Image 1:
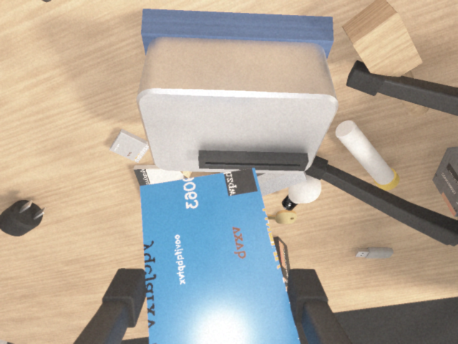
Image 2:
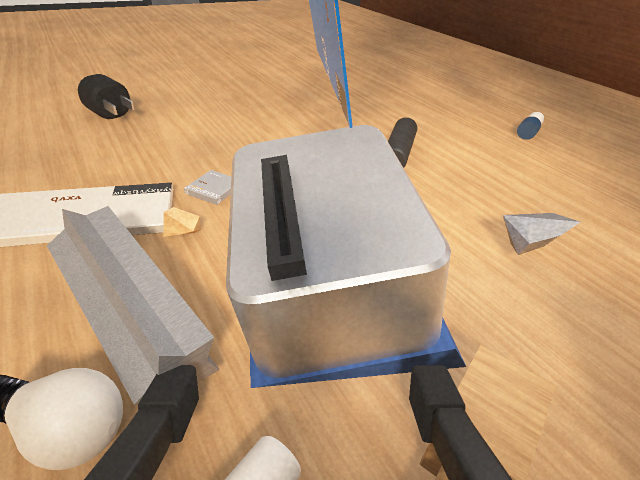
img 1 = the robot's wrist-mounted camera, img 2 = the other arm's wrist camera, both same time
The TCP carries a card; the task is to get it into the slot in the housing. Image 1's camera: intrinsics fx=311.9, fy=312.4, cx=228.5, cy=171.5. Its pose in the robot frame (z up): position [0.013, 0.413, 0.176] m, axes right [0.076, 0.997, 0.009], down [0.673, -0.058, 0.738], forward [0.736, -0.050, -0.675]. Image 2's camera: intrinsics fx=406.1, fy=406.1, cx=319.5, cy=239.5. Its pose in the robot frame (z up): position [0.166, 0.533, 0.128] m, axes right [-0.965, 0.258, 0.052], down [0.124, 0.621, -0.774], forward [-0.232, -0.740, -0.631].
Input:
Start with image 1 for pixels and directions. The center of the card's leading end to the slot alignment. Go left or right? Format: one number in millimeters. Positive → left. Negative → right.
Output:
-28.4
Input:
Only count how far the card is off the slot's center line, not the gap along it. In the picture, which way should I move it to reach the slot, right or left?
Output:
right
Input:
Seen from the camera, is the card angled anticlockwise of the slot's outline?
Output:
Yes
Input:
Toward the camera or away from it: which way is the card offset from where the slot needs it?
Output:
Toward
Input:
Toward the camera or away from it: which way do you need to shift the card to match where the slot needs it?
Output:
Away
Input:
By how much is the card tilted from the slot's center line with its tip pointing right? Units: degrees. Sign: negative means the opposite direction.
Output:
-11
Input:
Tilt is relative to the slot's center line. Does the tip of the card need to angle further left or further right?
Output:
Further right
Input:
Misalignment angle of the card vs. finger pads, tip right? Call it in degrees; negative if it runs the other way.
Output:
-11
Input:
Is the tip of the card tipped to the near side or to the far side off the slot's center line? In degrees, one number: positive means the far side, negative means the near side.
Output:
-5
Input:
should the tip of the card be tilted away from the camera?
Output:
yes
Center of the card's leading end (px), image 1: (198, 176)
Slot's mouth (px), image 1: (252, 165)
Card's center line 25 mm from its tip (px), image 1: (206, 227)
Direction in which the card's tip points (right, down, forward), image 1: [-0.19, -0.87, 0.46]
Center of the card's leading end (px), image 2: (333, 84)
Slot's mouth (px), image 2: (278, 200)
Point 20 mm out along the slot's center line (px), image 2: (267, 148)
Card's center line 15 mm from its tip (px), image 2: (327, 44)
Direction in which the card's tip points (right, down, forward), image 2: [0.16, 0.61, 0.78]
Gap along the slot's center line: 25.3 mm
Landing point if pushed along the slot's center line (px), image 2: (339, 148)
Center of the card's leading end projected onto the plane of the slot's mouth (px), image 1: (200, 134)
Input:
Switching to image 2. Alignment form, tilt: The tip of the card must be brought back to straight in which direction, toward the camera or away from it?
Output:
The tip must be brought back 11° toward the camera.
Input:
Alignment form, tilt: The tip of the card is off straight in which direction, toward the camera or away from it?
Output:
The tip is off straight by 11° away from the camera.
